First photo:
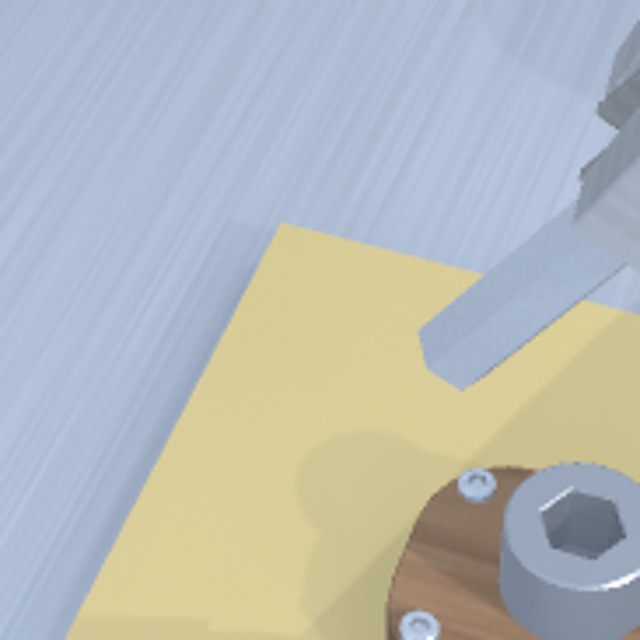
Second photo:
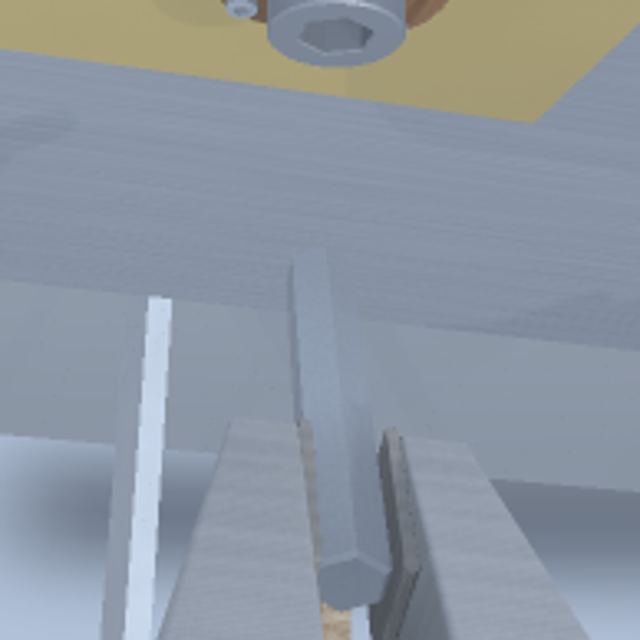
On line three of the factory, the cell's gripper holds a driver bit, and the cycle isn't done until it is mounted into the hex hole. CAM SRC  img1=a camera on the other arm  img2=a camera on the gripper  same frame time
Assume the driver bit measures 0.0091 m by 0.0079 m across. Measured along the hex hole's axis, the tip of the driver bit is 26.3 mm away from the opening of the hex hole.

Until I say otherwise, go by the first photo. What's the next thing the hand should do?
Swing the driver bit's back end 34° left and 2° farther from the camera, pivoting on its tip. Turn it 5° clockwise, as seen from its back end. Shift the driver bit 0.0162 m right and 0.0010 m closer to the camera. Then slide it straight in.
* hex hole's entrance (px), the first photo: x=583, y=523
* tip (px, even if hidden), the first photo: x=448, y=355
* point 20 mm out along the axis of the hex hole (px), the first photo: x=596, y=413
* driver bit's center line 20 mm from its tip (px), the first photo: x=562, y=263
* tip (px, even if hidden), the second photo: x=318, y=270
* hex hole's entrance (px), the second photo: x=335, y=37
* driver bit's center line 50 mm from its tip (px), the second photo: x=348, y=582
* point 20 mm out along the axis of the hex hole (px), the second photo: x=335, y=179
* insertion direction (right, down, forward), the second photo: [0.04, -0.89, 0.46]
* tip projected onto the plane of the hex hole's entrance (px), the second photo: x=320, y=91
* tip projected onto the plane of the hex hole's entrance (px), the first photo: x=442, y=502
